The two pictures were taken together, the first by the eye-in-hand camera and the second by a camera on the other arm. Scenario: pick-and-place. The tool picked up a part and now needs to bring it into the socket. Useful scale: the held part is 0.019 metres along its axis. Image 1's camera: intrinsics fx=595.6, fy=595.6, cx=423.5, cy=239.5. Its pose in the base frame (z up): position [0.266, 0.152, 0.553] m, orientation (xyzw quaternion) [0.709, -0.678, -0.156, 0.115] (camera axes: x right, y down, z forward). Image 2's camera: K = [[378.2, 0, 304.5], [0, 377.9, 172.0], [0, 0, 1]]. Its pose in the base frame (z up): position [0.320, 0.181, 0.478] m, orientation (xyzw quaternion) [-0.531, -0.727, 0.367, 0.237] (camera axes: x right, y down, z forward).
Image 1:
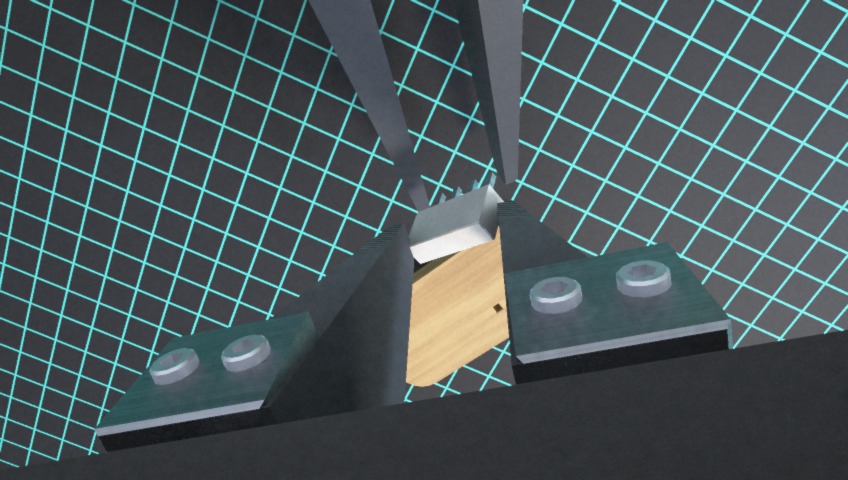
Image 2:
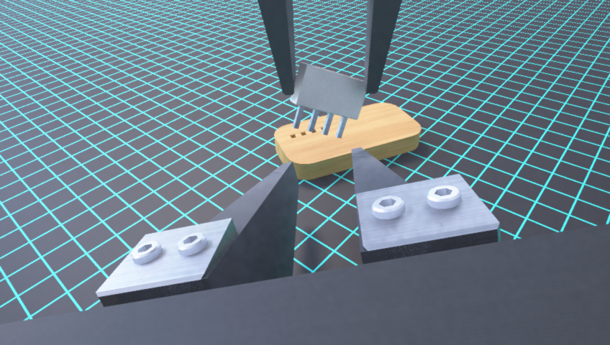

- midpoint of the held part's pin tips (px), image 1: (466, 186)
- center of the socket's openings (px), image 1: (517, 295)
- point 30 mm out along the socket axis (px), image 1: (526, 347)
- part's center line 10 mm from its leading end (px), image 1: (456, 215)
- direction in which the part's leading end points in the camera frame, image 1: [0.26, -0.73, 0.63]
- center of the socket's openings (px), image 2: (308, 132)
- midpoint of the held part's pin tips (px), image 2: (317, 132)
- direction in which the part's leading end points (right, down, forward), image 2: [-0.28, 0.92, 0.27]
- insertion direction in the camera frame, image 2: [0.05, 0.78, 0.62]
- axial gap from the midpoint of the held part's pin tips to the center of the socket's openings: 29.6 mm
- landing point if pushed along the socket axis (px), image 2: (319, 201)
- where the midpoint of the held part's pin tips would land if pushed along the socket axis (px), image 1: (466, 156)
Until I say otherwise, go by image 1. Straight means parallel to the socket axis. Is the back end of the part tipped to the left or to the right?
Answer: left
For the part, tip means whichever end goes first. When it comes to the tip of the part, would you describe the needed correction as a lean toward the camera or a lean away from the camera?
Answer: Away
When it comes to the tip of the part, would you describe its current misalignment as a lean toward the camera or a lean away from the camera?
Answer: Toward
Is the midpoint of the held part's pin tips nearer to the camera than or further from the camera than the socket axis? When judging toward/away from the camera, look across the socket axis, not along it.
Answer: nearer
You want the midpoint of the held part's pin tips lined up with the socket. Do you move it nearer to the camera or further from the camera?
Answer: further
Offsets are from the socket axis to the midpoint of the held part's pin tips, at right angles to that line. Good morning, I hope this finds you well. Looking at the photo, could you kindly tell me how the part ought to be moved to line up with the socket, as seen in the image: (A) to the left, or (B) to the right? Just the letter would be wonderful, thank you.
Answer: B
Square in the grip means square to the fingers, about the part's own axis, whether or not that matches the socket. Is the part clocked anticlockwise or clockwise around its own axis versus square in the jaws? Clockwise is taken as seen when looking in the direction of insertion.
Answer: anticlockwise
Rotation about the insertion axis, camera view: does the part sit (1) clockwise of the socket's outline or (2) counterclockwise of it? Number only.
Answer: 1
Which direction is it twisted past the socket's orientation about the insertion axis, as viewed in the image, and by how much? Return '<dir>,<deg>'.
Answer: clockwise,4
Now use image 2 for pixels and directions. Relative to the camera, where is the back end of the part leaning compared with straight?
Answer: Away from the camera
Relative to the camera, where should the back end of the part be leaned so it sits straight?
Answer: Toward the camera
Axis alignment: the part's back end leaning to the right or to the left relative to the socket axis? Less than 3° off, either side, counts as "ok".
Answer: right
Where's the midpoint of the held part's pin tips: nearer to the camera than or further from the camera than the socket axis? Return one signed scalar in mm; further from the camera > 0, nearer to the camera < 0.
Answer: -47.5
